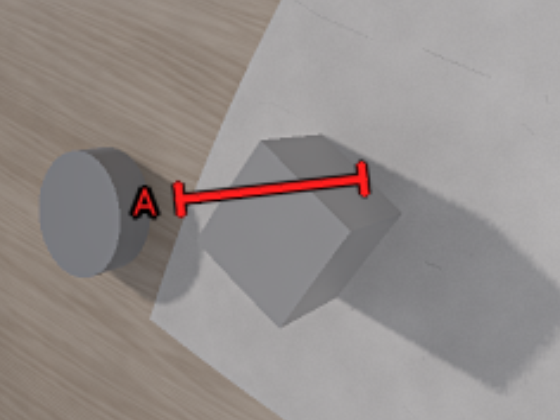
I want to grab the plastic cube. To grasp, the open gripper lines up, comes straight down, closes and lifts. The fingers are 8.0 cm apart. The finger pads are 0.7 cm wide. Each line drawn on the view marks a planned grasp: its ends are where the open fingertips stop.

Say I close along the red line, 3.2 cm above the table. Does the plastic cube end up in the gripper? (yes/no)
no
